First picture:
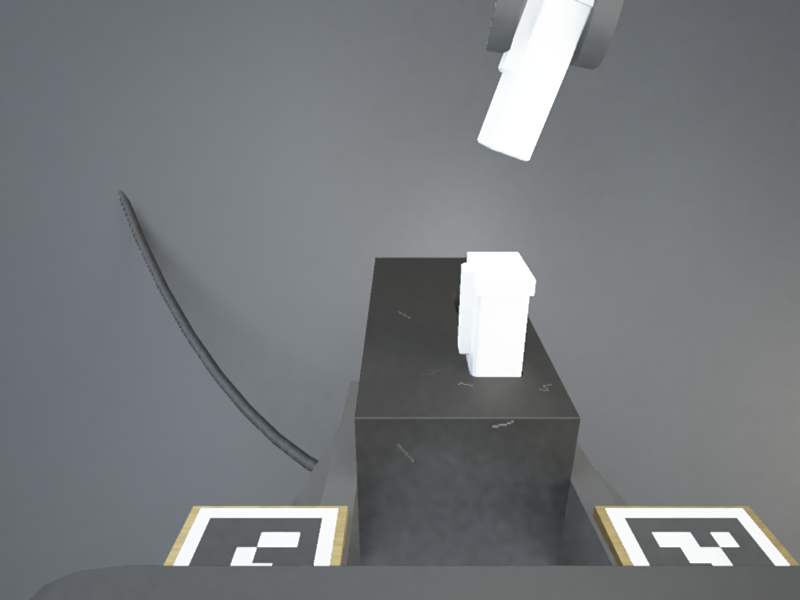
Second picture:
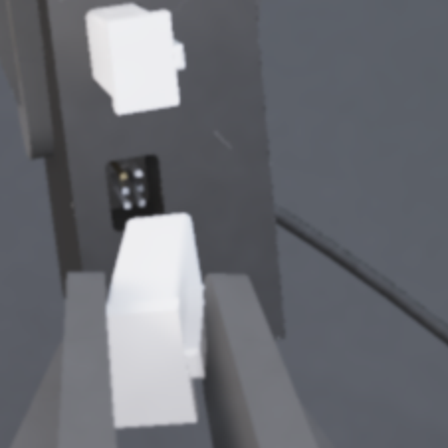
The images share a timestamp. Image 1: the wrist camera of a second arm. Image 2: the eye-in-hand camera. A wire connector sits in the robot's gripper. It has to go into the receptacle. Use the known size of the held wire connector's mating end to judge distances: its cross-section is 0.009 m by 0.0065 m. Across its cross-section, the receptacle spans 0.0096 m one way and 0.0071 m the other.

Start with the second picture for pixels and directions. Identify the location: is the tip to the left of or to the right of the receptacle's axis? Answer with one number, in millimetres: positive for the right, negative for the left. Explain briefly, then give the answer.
Tip at [165, 255], receptacle at [135, 193]
Gap along the axis ≈ 25.6 mm
Pushed straight in, it lands at [115, 186]
Its miss has a component of 20.6 px to the left
Scale that way ≈ 7.66 px/mm
Offset = 20.6 / 7.66 = 2.7 mm
Answer: -2.7
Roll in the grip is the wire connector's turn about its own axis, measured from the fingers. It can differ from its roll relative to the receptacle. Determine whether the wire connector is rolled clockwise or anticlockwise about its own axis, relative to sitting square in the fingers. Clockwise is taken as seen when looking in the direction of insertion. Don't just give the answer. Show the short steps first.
Across its tip, its midline runs from [134, 258] to [196, 252]
Square in the fingers, that would run from [134, 253] to [196, 258]
So it's rolled about 11° anticlockwise
Answer: anticlockwise
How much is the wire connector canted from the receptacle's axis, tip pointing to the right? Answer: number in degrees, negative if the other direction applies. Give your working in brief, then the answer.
Tip at [165, 255]
20 mm back along its center line: [148, 352]
If it were straight, that would be at [222, 336]
The difference has a component of 70.8 px to the left
At about 11.27 px/mm, that's 70.8 / 11.27 = 6.3 mm
Its tail end leans asin(6.3 / 20) = 18° that way, so its tip points to the right
Answer: 18
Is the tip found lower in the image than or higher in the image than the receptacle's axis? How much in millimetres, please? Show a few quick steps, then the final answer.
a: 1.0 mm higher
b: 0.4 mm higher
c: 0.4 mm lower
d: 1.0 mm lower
Tip at [165, 255], receptacle at [135, 193]
Gap along the axis ≈ 25.6 mm
Pushed straight in, it lands at [115, 186]
Its miss has a component of 7.5 px toward the top of the picture
Scale that way ≈ 7.52 px/mm
Offset = 7.5 / 7.52 = 1.0 mm
Answer: a
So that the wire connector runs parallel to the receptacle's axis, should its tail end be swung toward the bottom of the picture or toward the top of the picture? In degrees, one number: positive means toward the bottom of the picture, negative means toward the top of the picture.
-4
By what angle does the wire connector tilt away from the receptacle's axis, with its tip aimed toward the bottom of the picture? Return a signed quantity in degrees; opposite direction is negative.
-4
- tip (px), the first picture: [501, 151]
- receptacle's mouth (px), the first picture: [474, 302]
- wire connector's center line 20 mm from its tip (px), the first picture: [557, 10]
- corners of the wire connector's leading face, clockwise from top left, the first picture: [476, 141], [513, 154], [529, 162], [488, 147]
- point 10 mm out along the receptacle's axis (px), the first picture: [477, 247]
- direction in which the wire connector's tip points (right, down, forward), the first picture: [-0.32, 0.88, 0.34]
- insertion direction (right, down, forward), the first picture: [0.00, 0.92, 0.40]
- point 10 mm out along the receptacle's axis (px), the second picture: [154, 217]
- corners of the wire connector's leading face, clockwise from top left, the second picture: [127, 219], [189, 212], [202, 292], [141, 297]
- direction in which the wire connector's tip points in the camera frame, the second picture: [0.17, -0.27, 0.95]
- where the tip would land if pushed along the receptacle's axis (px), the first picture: [490, 305]
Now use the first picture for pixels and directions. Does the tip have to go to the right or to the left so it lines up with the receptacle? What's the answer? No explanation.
left
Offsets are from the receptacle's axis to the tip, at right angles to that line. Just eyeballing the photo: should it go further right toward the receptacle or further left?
It should go further left.
